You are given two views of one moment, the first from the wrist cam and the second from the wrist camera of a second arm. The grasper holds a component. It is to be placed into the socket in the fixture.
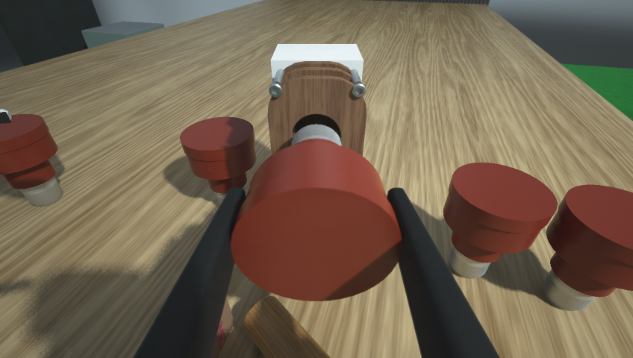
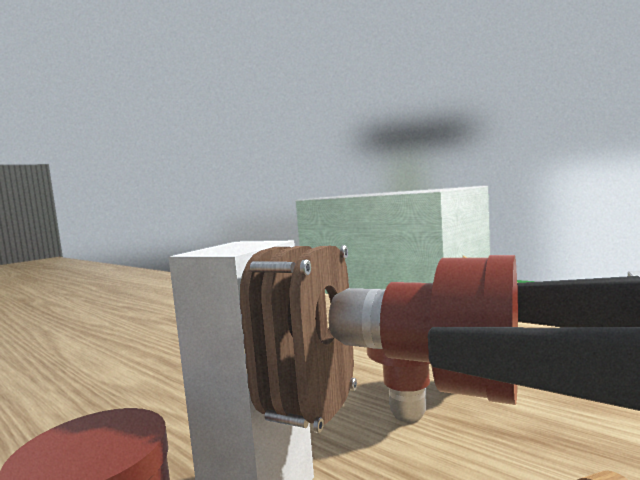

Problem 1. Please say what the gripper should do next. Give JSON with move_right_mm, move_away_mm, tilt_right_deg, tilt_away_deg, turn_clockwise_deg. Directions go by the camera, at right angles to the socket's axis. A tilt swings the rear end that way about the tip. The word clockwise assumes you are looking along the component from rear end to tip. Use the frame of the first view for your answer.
{"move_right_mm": -0.1, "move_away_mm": -0.2, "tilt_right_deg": 0, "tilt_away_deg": 0, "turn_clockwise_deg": 0}
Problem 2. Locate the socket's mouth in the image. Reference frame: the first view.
(316, 137)
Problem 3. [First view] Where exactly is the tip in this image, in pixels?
(316, 141)
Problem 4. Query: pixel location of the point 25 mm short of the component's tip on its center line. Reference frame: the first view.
(316, 167)
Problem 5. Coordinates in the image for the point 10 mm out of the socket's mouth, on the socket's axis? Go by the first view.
(316, 146)
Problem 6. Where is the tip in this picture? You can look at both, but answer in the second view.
(337, 315)
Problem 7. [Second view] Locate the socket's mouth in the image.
(328, 314)
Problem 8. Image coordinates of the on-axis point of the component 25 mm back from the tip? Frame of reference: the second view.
(388, 319)
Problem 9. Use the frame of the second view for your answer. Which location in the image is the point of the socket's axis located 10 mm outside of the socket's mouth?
(347, 316)
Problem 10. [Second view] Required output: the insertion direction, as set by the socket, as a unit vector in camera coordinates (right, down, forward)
[-0.90, 0.01, 0.44]
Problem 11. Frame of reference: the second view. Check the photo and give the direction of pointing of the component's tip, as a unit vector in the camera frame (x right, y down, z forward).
[-0.90, 0.01, 0.44]
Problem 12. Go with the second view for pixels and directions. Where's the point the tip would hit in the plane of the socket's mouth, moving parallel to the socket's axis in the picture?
(328, 315)
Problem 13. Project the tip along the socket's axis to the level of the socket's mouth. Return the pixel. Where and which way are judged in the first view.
(316, 137)
